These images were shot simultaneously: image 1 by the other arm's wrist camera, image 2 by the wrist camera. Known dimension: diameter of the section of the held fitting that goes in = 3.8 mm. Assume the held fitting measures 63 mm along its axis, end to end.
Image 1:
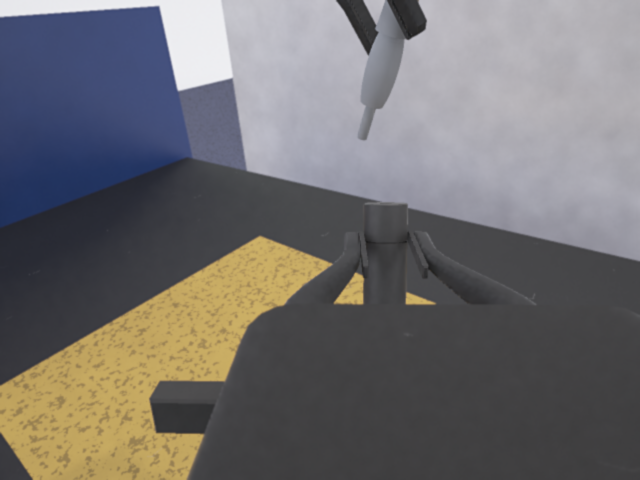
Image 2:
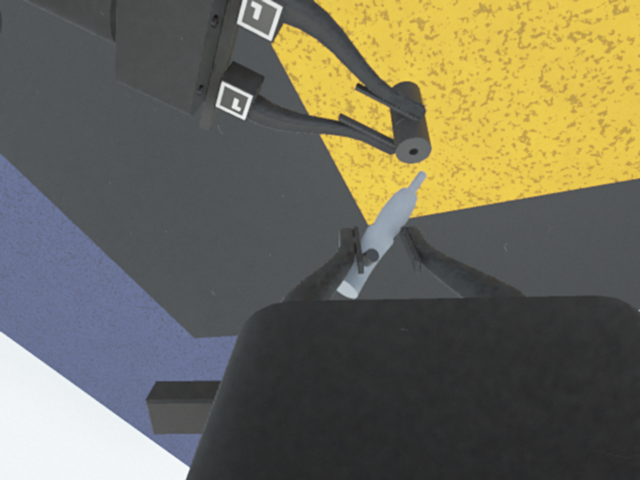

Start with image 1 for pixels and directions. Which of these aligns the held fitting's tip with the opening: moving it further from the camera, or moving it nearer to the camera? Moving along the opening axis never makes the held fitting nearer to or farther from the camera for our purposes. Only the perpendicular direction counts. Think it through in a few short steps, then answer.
Image 1: leading end at (361, 137), opening at (385, 203)
Image 2: leading end at (422, 174), opening at (413, 151)
Let g be the gap along the axis, d the offset away from image 1's camera, and s the offset to the right in image 1
s ≈ -9.2 mm
In image 1 it looks 23.8 mm out along the axis: 1.0 g + 0.06 d = 23.8
In image 2 it looks 2.1 mm across the axis (right is positive): 0.73 d - 0.68 s = 2.1
Solving: g = 24.1 mm, d = -5.7 mm
So: further

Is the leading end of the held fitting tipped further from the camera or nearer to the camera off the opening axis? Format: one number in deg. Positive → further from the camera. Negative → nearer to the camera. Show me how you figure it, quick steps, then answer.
If it were straight, the held fitting would be seen about 95° from end-on
It's seen about 66° from end-on
Its rear end leans 95 - 66 = 29° nearer to the camera, so its leading end points further from the camera
So: 29

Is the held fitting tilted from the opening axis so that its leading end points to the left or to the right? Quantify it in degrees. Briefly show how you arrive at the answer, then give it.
Leading end at (361, 137)
30 mm back along its center line: (386, 54)
If it were straight, that would be at (362, 51)
The difference has a component of 24.3 px to the right
At about 2.96 px/mm, that's 24.3 / 2.96 = 8.2 mm
Its rear end leans asin(8.2 / 30) = 16° that way, so its leading end points to the left
So: 16° left

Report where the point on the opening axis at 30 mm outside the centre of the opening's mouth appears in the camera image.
(386, 123)

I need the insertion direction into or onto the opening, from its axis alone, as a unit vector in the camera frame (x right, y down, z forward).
[0.01, 0.99, 0.14]

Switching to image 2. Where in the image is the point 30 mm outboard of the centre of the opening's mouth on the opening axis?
(421, 201)

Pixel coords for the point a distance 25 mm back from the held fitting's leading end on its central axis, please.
(394, 215)

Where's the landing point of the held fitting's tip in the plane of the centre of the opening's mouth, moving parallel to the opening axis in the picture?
(415, 134)

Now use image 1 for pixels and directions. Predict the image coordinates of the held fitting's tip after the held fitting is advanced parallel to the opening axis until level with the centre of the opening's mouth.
(361, 204)

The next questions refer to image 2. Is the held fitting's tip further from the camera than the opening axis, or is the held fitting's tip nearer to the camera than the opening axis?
nearer

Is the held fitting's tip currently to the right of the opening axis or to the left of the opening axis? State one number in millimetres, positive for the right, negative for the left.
2.2
